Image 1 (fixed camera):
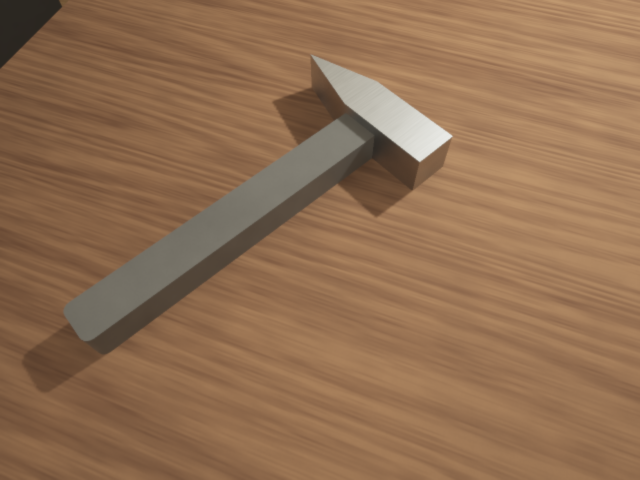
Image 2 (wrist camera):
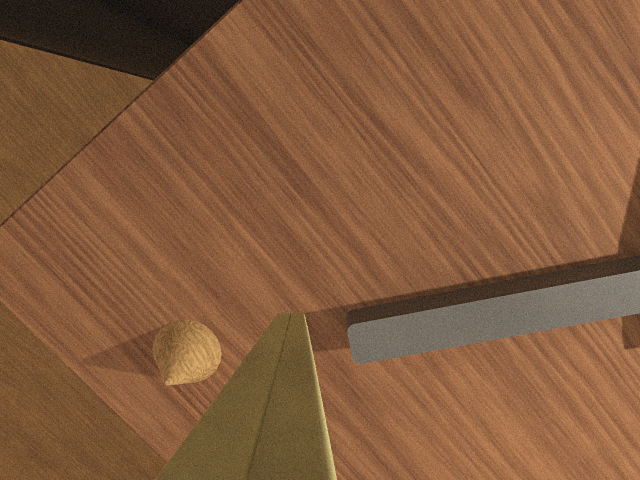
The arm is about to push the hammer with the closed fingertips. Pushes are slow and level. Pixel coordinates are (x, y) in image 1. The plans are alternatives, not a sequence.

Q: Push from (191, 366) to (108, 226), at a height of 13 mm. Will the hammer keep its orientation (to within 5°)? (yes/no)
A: no

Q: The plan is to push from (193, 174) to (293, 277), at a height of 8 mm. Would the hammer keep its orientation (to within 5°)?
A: No.

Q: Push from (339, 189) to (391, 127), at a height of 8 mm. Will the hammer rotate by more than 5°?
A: Yes.

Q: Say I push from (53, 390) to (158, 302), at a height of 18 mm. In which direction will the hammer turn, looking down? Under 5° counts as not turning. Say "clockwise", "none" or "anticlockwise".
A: none

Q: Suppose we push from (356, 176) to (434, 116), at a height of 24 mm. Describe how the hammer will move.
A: It slides, and turns counterclockwise by about 35° (seen from above).

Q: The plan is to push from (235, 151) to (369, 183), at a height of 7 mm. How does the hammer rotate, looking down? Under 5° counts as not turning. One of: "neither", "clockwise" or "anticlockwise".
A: anticlockwise

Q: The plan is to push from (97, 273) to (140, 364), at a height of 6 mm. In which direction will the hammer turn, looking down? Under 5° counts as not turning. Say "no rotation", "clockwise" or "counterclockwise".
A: counterclockwise

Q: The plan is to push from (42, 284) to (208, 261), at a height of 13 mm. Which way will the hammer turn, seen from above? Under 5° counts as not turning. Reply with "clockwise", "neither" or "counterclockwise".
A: counterclockwise
